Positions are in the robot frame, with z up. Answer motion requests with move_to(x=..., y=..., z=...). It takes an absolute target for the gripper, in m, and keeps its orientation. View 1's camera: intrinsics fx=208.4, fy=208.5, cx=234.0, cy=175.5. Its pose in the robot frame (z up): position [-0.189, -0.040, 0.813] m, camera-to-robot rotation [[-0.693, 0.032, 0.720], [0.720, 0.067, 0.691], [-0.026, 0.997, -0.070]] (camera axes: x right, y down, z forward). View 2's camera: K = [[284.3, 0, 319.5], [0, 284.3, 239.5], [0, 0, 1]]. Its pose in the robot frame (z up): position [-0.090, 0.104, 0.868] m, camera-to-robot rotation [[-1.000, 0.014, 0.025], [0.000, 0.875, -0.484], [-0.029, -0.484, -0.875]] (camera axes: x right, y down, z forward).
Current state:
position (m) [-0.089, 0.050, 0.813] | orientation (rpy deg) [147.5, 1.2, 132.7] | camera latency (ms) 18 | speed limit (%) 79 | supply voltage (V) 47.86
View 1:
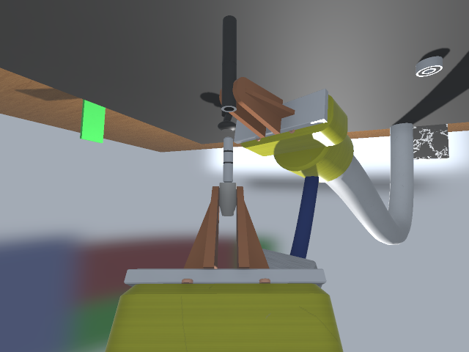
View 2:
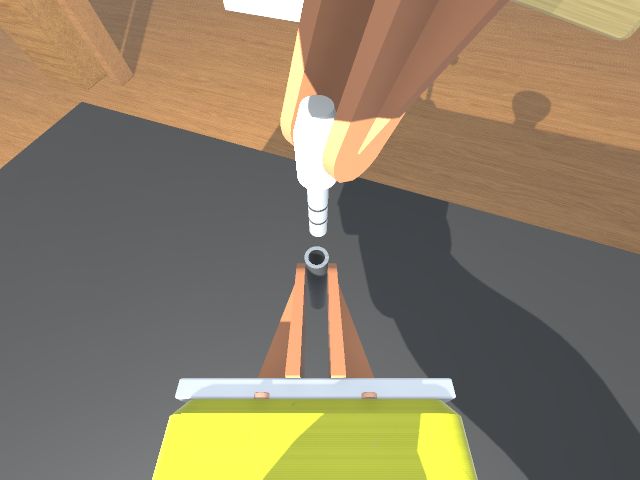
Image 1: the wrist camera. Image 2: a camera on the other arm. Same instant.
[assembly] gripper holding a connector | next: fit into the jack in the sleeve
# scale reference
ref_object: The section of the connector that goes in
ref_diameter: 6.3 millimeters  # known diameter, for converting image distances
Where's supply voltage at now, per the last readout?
47.86 V
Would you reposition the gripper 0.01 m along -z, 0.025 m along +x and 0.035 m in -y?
move_to(x=-0.064, y=0.015, z=0.803)
